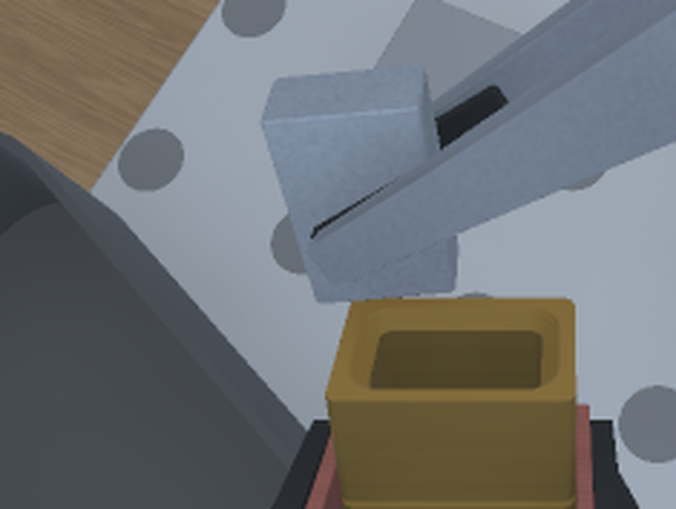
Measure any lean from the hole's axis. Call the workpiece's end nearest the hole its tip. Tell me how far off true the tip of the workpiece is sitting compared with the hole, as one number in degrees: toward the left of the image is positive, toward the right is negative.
-6°

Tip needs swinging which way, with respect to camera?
Toward the camera.

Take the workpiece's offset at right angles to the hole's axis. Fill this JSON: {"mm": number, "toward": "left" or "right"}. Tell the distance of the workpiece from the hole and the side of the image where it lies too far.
{"mm": 7.1, "toward": "left"}

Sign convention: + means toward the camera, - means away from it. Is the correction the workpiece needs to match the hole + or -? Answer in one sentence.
The correction is +.

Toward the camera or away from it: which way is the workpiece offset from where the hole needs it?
Away
